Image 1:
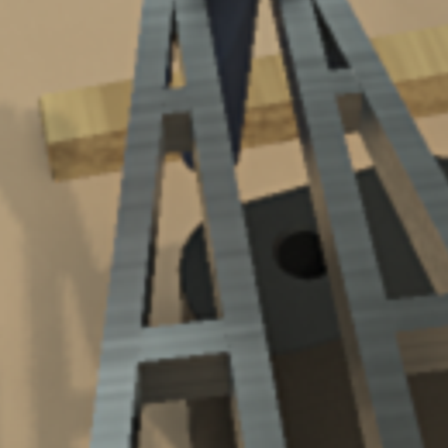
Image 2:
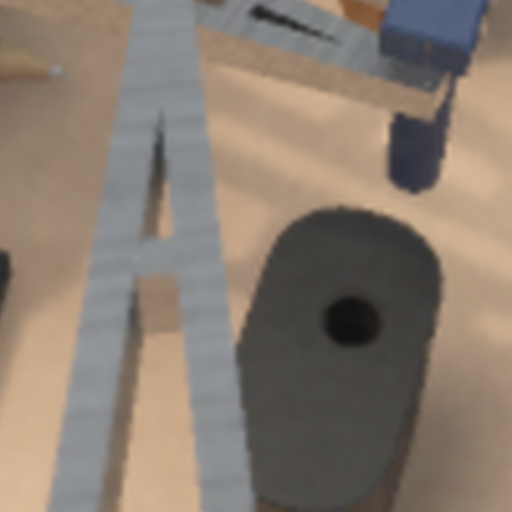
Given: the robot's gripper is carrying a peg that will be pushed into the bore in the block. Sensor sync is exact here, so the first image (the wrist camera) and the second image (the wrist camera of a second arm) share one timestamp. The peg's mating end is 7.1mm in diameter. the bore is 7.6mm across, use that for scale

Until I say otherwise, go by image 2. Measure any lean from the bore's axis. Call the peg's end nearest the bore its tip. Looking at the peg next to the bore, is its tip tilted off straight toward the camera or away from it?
Its tip is tilted off away from the camera.

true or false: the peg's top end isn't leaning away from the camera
true

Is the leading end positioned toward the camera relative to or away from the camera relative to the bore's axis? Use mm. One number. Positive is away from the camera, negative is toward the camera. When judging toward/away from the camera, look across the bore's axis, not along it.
11.1

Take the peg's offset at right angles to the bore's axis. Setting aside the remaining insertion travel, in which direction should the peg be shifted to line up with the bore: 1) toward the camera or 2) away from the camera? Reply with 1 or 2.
1

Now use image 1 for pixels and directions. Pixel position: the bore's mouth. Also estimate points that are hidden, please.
[306, 251]

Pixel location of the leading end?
[210, 153]

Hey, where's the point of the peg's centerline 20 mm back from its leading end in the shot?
[222, 35]

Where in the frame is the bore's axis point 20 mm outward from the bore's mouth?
[311, 156]

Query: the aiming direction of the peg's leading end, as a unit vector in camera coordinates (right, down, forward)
[-0.04, 0.67, 0.74]

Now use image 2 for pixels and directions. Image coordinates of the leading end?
[413, 168]

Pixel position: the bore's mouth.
[352, 318]

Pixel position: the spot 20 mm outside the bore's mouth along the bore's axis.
[362, 243]

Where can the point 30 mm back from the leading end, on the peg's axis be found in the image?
[431, 48]

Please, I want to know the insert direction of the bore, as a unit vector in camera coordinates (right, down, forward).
[-0.02, 0.49, 0.87]

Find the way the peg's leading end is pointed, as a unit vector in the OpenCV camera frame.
[0.00, 0.42, 0.91]

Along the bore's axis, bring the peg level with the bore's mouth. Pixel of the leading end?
[399, 252]

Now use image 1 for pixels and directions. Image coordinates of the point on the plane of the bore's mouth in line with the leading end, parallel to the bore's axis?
[213, 255]

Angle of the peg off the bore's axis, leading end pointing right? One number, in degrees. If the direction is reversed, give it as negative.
-5

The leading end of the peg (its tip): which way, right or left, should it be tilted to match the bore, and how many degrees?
Right, 5°
